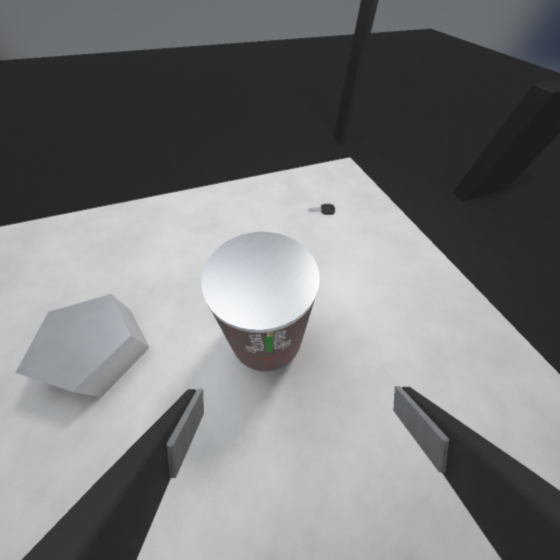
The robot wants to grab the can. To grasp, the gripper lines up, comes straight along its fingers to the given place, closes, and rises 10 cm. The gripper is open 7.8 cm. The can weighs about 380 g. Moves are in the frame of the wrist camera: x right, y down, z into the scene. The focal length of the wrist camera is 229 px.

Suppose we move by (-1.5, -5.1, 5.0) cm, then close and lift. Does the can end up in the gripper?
No.
